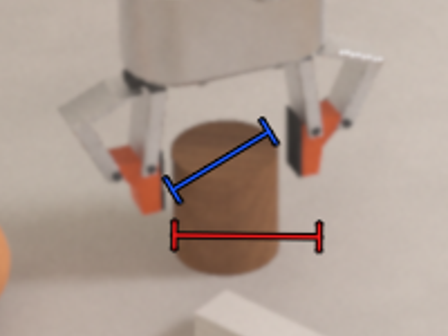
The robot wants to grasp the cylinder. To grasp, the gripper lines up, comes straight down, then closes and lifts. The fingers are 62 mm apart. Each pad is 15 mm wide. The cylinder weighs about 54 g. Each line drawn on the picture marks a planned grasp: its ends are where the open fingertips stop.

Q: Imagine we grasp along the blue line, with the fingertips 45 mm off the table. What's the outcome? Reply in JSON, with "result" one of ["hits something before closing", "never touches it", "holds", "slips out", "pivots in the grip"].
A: {"result": "holds"}
